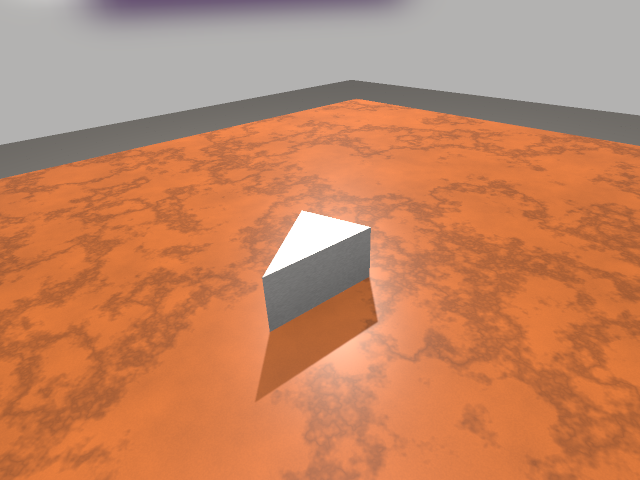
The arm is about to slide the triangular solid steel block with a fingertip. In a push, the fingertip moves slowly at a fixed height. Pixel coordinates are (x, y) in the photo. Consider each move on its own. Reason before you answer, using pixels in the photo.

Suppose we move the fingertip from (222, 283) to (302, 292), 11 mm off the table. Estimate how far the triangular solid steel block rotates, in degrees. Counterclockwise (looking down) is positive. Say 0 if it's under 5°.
Center of mass: (315, 261)
Looking along the push, its line passes 23 mm right of the center of mass.
Pushing on the right turns it counterclockwise.
Answer: 32

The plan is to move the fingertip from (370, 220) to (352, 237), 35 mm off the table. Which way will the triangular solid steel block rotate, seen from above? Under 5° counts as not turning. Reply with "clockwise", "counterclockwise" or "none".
Center of mass: (315, 261)
Looking along the push, its line passes 19 mm left of the center of mass.
Pushing on the left turns it clockwise.
Answer: clockwise

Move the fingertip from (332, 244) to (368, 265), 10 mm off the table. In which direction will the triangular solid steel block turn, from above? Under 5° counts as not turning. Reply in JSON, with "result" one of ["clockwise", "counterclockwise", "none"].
Center of mass: (315, 261)
Looking along the push, its line passes 33 mm left of the center of mass.
Pushing on the left turns it clockwise.
Answer: {"result": "clockwise"}
